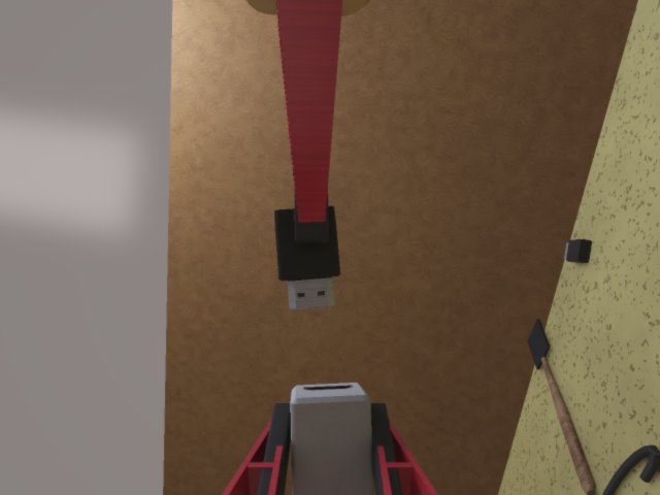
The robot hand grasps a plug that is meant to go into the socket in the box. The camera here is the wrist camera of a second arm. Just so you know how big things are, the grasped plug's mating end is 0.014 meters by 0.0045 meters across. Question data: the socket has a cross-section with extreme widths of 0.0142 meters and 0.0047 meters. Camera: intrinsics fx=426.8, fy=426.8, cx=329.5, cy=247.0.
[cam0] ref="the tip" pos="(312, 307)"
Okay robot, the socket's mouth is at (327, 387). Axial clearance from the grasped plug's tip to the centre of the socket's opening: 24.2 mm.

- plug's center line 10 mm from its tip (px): (309, 275)
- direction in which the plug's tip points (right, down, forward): [0.08, 0.99, -0.07]
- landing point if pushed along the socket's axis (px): (314, 388)
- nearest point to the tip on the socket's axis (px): (325, 307)

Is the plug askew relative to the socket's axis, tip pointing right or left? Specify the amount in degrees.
3.1° right

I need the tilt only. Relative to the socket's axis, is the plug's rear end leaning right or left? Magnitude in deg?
3.1° left

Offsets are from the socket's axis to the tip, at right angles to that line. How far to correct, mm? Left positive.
-4.1 mm

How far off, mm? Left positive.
4.1 mm

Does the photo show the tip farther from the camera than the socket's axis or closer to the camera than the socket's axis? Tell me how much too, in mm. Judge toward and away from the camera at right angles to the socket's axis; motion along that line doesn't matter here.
0.2 mm closer
